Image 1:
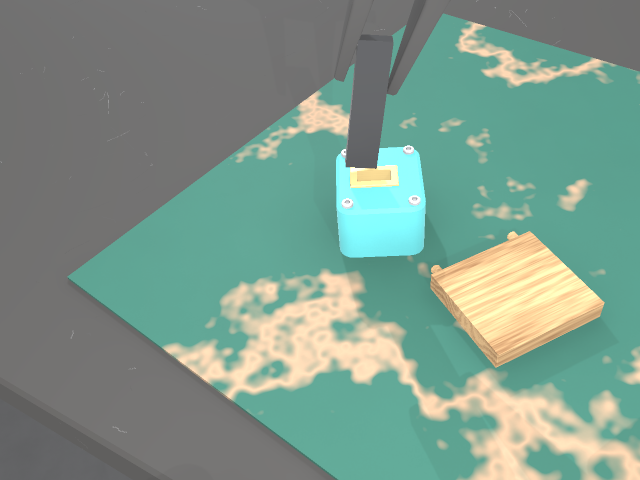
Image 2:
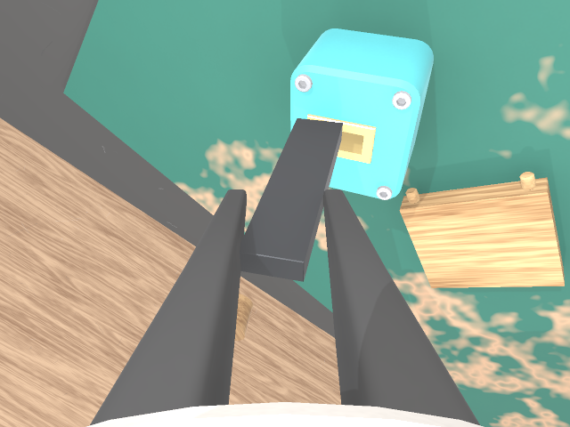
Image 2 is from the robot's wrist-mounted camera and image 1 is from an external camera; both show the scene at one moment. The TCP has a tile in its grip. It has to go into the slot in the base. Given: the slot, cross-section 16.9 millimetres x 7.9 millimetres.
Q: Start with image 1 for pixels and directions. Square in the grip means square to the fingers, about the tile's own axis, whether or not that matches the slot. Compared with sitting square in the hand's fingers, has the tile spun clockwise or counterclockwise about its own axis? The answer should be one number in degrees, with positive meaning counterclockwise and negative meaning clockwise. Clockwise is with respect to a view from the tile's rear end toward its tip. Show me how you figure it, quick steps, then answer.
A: Across its tip, its midline runs from (345, 163) to (376, 165)
Square in the fingers, that would run from (345, 163) to (376, 165)
So it's rolled about 0°
Final answer: 0
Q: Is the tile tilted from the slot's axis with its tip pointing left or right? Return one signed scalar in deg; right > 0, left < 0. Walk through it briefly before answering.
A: Tip at (360, 164)
50 mm back along its center line: (371, 72)
If it were straight, that would be at (356, 77)
The difference has a component of 15.1 px right
At about 2.23 px/mm, that's 15.1 / 2.23 = 6.8 mm
Its rear end leans asin(6.8 / 50) = 8° that way, so its tip points left
Final answer: -8
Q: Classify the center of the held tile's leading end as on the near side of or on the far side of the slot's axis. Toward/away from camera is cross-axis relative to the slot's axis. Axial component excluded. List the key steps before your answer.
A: Image 1: tip at (360, 164), slot at (374, 175)
Image 2: tip at (319, 128), slot at (338, 140)
Let g be the gap along the axis, d the offset away from image 1's camera, and s the offset to the right in image 1
s ≈ -6.4 mm
In image 1 it looks 5.6 mm out along the axis: 0.76 g + 0.65 d + 0.01 s = 5.6
In image 2 it looks -0.6 mm out along the axis: 0.61 g - 0.76 d - 0.24 s = -0.6
Solving: g = 3.0 mm, d = 5.2 mm
Final answer: far side
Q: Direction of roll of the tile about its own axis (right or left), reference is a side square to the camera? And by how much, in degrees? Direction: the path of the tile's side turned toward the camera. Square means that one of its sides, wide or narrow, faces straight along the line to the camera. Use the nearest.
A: right, 6°
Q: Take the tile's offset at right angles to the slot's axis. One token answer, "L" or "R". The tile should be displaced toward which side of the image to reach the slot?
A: R
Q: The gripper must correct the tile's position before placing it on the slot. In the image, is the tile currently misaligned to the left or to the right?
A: To the left
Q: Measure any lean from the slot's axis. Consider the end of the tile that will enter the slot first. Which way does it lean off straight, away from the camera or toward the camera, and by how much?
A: Toward the camera, 6°
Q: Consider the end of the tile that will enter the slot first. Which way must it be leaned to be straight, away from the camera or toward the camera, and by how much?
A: Away from the camera, 6°
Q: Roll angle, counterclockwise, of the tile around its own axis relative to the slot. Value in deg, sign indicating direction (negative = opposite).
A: 1
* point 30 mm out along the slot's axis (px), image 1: (372, 125)
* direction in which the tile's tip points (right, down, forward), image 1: [-0.06, 0.77, 0.64]
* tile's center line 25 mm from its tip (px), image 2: (305, 168)
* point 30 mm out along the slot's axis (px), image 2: (311, 195)
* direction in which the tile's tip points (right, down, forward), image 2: [0.23, -0.61, 0.76]
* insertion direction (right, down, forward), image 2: [0.36, -0.66, 0.66]
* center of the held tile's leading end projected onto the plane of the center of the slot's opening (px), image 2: (322, 124)
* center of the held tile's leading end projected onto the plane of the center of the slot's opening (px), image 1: (360, 169)
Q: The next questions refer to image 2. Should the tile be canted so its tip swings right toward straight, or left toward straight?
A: Right
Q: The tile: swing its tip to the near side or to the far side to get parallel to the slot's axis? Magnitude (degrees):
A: near side, 8°
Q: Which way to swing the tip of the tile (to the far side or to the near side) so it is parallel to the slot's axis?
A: near side
